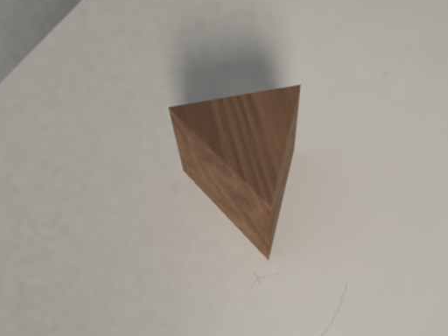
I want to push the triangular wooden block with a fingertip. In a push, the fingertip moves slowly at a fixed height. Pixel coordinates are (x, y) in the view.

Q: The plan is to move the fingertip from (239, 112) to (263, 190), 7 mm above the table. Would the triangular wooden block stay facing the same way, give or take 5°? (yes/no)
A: no
